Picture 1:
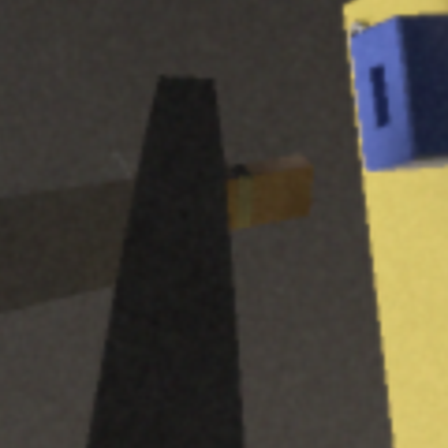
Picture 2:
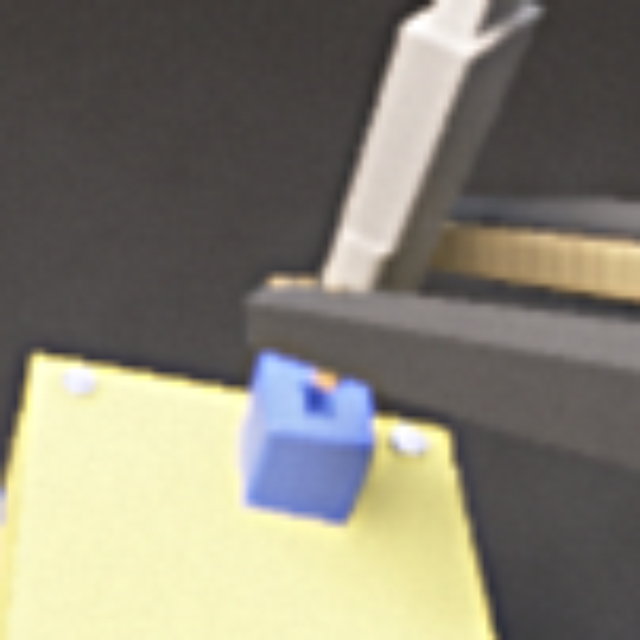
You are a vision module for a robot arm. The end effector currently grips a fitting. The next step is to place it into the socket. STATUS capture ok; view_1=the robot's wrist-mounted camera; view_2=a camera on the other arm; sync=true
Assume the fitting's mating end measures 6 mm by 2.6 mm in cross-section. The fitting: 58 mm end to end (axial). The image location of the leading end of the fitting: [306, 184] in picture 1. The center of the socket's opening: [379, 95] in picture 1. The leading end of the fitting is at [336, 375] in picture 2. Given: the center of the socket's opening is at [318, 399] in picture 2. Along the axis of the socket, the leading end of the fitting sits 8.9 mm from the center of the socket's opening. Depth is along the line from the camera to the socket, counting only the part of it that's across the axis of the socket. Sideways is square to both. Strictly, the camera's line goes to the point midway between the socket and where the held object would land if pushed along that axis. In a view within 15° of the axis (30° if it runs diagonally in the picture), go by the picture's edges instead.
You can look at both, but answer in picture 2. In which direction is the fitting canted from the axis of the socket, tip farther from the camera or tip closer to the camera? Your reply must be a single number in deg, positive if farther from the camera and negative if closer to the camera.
+5
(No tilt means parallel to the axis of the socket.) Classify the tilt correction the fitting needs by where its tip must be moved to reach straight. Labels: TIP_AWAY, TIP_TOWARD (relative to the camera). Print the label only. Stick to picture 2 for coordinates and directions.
TIP_TOWARD
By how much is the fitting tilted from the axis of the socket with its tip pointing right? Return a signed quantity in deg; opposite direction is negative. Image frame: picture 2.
-1
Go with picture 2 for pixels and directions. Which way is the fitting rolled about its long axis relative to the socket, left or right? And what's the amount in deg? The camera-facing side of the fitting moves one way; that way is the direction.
left, 35°
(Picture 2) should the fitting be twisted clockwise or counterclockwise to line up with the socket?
counterclockwise
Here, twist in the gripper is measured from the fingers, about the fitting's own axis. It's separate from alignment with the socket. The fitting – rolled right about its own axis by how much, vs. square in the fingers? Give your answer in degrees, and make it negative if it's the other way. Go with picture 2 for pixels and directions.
+3
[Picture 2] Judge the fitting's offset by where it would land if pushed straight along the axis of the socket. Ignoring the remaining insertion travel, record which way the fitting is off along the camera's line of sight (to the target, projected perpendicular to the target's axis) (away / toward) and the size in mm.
Toward, 8.8 mm
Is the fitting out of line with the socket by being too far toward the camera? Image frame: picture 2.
Yes
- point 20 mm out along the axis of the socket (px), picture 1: [202, 105]
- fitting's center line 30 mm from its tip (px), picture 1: [29, 234]
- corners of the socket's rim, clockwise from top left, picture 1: [369, 68], [382, 62], [389, 124], [376, 128]
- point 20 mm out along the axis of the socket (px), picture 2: [371, 248]
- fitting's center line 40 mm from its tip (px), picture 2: [463, 45]
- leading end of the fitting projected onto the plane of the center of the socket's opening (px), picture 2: [312, 441]
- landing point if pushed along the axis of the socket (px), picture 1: [383, 178]
